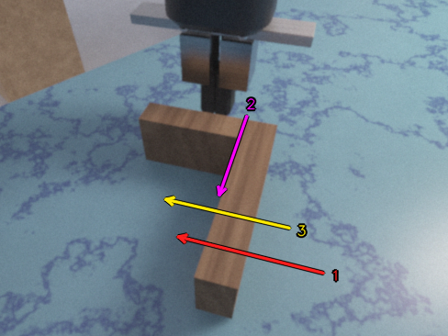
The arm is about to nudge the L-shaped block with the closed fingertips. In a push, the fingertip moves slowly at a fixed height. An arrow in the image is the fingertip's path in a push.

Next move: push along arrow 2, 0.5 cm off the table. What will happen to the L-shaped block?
It slides along with almost no turn.
